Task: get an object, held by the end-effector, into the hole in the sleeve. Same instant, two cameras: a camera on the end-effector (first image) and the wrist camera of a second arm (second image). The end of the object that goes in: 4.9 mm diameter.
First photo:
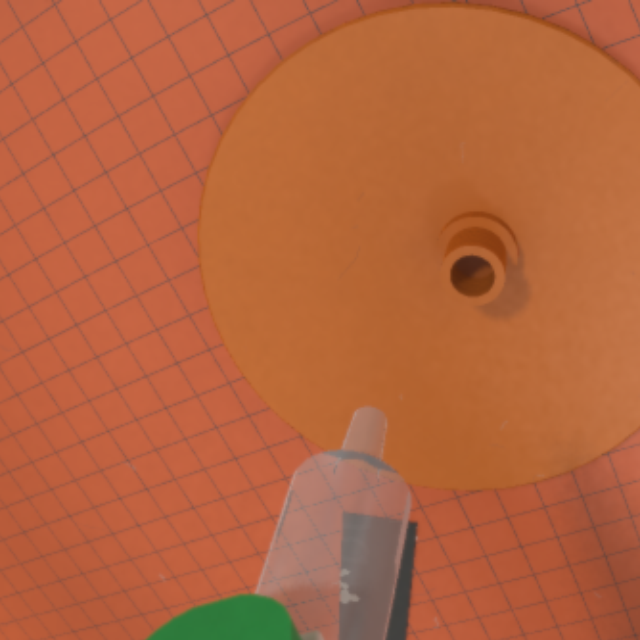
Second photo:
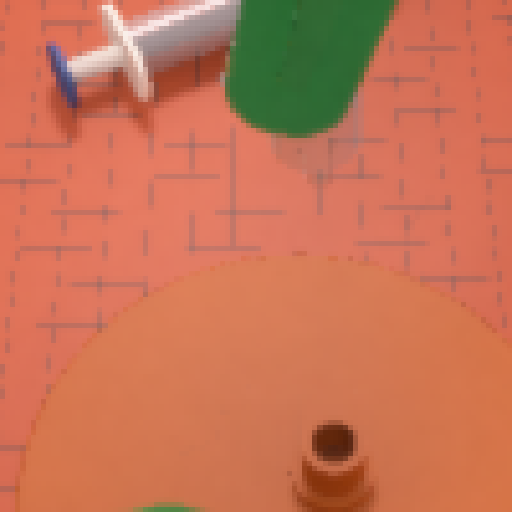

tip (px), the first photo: [370, 419]
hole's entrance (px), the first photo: [472, 276]
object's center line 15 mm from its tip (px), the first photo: [345, 514]
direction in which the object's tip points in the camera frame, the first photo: [0.19, -0.68, 0.71]
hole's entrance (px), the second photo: [334, 442]
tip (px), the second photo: [319, 175]
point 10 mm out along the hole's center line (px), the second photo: [335, 416]
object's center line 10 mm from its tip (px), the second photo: [316, 141]
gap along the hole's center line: 65.0 mm
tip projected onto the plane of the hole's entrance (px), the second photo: [316, 391]
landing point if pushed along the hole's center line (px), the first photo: [434, 231]
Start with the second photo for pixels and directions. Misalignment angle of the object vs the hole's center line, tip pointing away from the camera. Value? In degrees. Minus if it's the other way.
8
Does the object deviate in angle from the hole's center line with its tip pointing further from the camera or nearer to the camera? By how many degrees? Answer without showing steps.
further, 8°
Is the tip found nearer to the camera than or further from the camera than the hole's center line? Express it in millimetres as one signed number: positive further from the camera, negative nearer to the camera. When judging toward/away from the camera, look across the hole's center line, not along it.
10.1
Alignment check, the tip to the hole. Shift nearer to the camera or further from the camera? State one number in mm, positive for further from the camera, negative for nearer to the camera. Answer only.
-10.1
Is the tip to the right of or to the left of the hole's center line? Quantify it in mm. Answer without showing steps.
left, 3.4 mm
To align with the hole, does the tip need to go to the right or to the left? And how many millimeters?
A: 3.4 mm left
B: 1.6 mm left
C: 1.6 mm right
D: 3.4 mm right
D
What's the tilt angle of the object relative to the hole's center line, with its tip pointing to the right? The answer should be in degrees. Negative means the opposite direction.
3
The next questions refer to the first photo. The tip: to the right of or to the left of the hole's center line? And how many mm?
left, 8.5 mm
